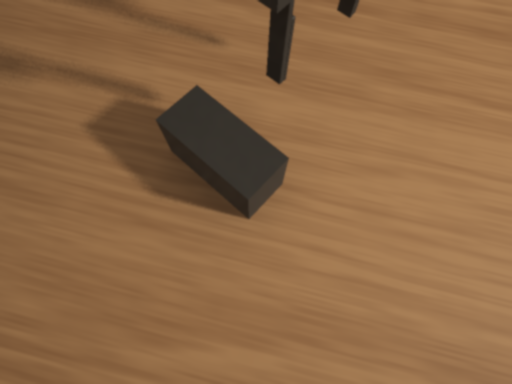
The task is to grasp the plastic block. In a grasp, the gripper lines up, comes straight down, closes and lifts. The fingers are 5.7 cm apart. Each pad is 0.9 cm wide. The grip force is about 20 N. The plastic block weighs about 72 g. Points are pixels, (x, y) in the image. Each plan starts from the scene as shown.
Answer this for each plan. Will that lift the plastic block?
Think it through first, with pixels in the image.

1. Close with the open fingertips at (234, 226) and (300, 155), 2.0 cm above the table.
Way in: clear.
The fingers overlap it by 1.7 cm from their tips.
Width at the pads: 3.1 cm
Once gripped, the pads press on it head-on.
Weight: about 72 g
Center of mass: (223, 154), 3.3 cm horizontally from the middle of where it's gripped
The pads can hold that.
Answer: Yes.

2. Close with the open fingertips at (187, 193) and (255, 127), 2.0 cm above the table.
Way in: clear.
The fingers overlap it by 1.7 cm from their tips.
Width at the pads: 3.1 cm
Once gripped, the pads press on it head-on.
Weight: about 72 g
Center of mass: (223, 154), 0.2 cm horizontally from the middle of where it's gripped
The pads can hold that.
Answer: Yes.

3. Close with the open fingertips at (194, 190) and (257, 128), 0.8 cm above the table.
Way in: clear.
The fingers overlap it by 2.9 cm from their tips.
Width at the pads: 3.1 cm
Once gripped, the pads press on it head-on.
Weight: about 72 g
Center of mass: (223, 154), 0.1 cm horizontally from the middle of where it's gripped
The pads can hold that.
Answer: Yes.

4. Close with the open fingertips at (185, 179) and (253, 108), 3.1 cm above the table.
Way in: clear.
The fingers overlap it by 0.6 cm from their tips.
Width at the pads: 3.1 cm
Once gripped, the pads press on it head-on.
Weight: about 72 g
Center of mass: (223, 154), 0.1 cm horizontally from the middle of where it's gripped
The pads can hold that.
Answer: Yes.

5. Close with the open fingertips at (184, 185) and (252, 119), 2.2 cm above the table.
Way in: clear.
The fingers overlap it by 1.5 cm from their tips.
Width at the pads: 3.0 cm
Once gripped, the pads press on it head-on.
Weight: about 72 g
Center of mass: (223, 154), 0.2 cm horizontally from the middle of where it's gripped
The pads can hold that.
Answer: Yes.
